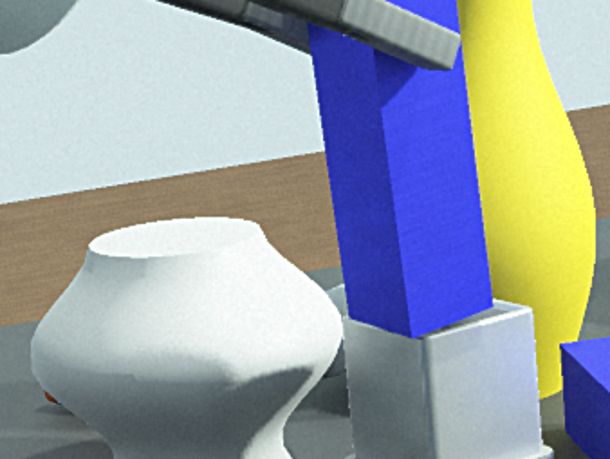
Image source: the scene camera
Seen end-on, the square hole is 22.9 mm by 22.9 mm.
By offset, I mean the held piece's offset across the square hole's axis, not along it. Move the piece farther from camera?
Yes
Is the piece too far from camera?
No
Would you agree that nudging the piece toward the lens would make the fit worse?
Yes
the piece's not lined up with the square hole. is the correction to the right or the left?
to the right
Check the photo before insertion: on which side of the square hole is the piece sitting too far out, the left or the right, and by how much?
The left, 3 mm
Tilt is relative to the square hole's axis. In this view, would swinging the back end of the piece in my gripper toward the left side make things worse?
Yes
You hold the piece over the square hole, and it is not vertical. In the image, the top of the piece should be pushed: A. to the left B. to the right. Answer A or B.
B
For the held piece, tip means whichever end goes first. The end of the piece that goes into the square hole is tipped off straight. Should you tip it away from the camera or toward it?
toward
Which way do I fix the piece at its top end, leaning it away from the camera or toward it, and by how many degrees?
Away from the camera, 5.3°
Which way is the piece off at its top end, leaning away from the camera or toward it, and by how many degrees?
Toward the camera, 5.3°
